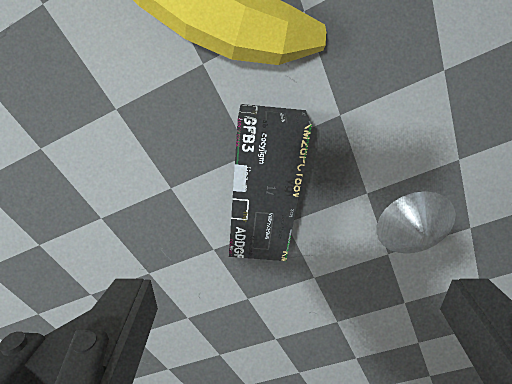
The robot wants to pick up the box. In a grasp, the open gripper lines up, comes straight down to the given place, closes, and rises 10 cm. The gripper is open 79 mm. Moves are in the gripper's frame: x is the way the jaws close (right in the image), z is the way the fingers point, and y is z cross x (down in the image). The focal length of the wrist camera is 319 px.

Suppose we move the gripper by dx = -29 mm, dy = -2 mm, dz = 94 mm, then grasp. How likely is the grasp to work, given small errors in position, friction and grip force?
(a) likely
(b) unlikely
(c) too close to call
c

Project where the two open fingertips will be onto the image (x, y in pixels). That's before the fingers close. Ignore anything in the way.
(150, 152) and (300, 151)

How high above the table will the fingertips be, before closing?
8 mm
